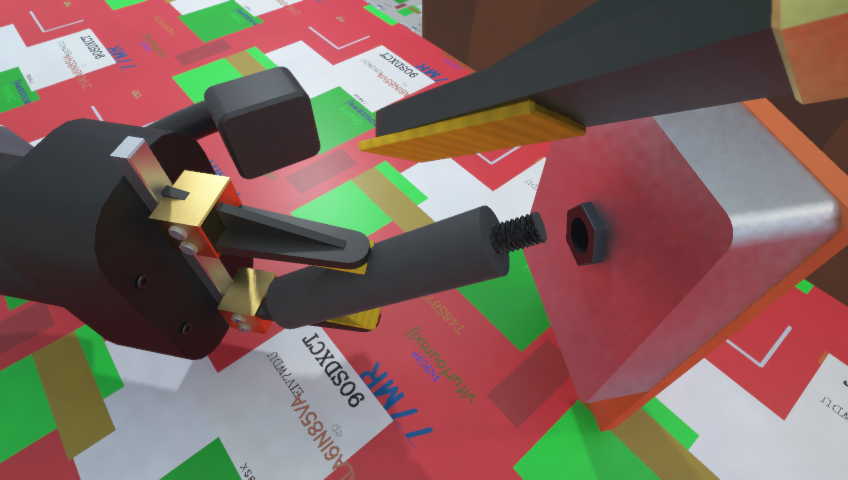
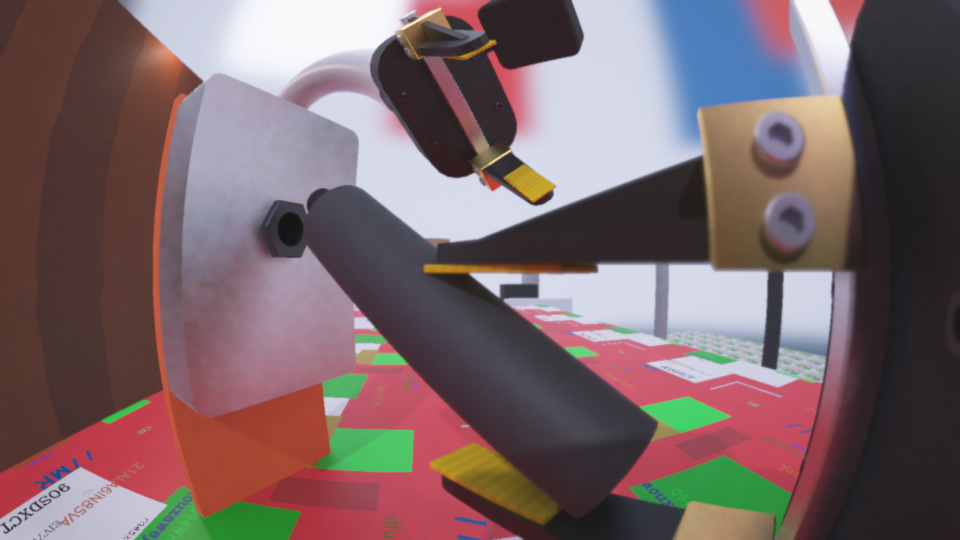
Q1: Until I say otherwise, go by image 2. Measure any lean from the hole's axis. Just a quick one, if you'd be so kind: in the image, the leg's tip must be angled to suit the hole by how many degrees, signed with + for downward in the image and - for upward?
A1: +28°
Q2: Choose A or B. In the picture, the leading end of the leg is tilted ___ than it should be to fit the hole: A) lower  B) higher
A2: B
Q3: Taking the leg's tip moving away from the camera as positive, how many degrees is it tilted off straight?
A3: 21°
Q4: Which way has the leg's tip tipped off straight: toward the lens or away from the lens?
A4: Away from the lens, by 21°.
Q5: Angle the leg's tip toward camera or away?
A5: toward
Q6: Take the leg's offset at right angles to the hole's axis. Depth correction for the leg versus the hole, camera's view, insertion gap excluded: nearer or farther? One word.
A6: nearer
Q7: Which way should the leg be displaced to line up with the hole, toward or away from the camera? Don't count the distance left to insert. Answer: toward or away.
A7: toward
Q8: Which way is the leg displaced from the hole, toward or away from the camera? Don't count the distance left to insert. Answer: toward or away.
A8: away
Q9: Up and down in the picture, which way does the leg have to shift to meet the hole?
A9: Down
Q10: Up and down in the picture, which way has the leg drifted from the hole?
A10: Up
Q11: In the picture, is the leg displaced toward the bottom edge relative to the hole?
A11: No
